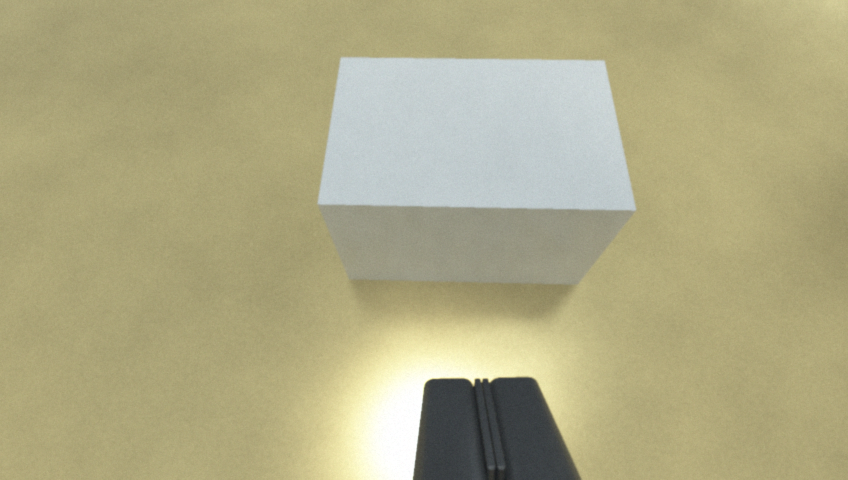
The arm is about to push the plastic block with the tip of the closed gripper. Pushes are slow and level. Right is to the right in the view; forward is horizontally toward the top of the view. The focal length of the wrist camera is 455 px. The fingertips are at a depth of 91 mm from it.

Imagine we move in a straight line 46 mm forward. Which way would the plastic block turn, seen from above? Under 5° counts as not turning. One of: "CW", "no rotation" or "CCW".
no rotation
